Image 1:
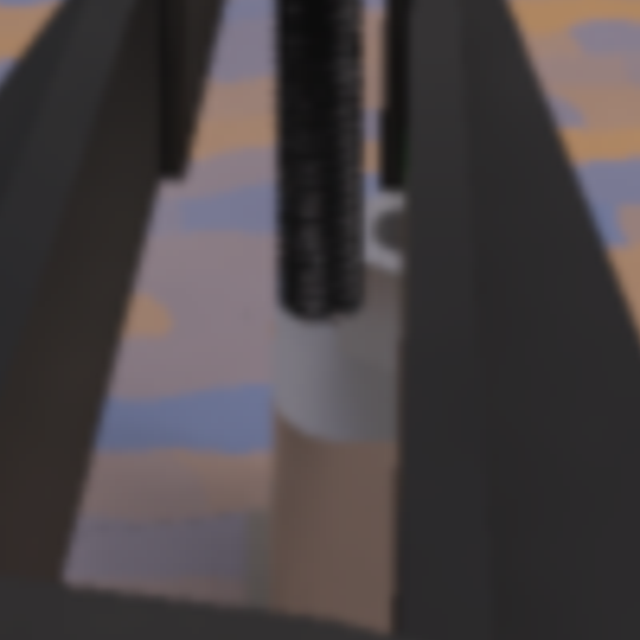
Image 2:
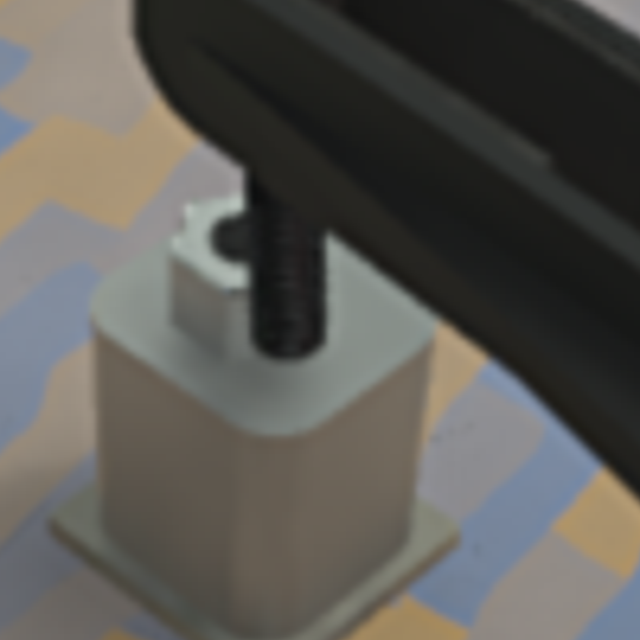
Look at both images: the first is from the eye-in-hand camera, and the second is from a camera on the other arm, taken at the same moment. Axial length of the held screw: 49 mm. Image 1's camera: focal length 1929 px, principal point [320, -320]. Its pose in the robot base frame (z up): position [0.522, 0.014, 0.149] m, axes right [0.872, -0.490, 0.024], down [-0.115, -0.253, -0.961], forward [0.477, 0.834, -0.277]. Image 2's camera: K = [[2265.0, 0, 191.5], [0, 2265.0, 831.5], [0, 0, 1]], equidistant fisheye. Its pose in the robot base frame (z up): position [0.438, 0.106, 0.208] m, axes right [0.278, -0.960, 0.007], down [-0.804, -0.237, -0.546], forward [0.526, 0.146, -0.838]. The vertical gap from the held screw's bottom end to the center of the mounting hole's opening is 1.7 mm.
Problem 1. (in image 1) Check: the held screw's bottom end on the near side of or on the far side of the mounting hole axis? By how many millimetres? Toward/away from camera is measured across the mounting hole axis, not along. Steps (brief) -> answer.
Image 1: leading end at [321, 301], mounting hole at [415, 230]
Image 2: leading end at [288, 336], mounting hole at [248, 238]
Let g be the gap along the axis, d the offset away from image 1's camera, and s the offset to the right in image 1
s ≈ -8.3 mm
In image 1 it looks -6.4 mm out along the axis: 0.85 g + 0.53 d + 0.01 s = -6.4
In image 2 it looks 4.3 mm across the axis (right is positive): -0.7 d + 0.72 s = 4.3
Solving: g = 1.7 mm, d = -14.7 mm
Answer: 14.7 mm to the near side

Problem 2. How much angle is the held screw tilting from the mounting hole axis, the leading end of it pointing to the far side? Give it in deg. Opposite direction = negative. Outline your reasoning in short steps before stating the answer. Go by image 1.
If it were straight, the held screw would be seen about 56° from end-on
It's seen about 59° from end-on
Its back end leans 59 - 56 = 3° to the far side, so its leading end points to the near side
Answer: -3
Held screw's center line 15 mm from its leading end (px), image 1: [319, 144]
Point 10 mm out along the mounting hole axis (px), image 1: [419, 136]
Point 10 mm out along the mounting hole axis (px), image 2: [251, 166]
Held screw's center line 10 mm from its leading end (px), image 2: [286, 262]
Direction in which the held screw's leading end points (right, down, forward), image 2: [0.05, 0.55, 0.83]
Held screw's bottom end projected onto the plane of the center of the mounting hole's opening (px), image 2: [287, 349]
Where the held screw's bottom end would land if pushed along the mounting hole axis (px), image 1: [320, 318]

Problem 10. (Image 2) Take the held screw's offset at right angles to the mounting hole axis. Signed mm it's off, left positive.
-4.5 mm

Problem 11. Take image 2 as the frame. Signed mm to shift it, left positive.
4.5 mm
